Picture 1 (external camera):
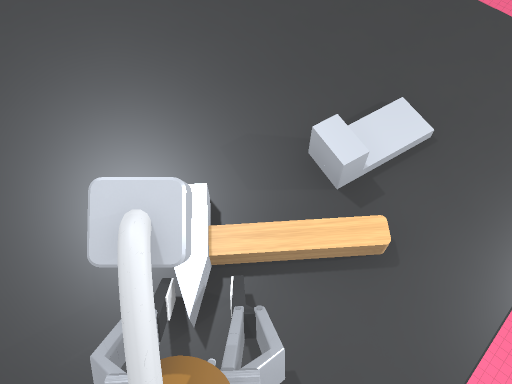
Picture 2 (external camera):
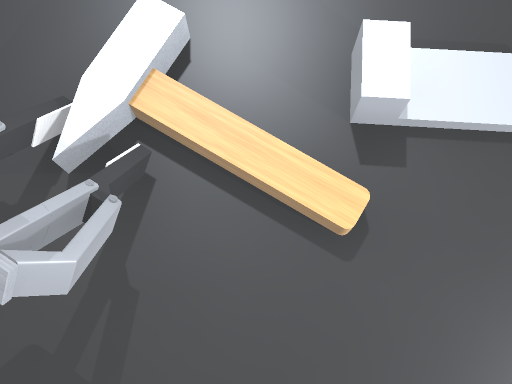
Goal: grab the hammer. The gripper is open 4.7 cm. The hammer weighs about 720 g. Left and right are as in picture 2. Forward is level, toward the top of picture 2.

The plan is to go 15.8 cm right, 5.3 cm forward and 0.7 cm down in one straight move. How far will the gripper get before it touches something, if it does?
About 0.4 cm
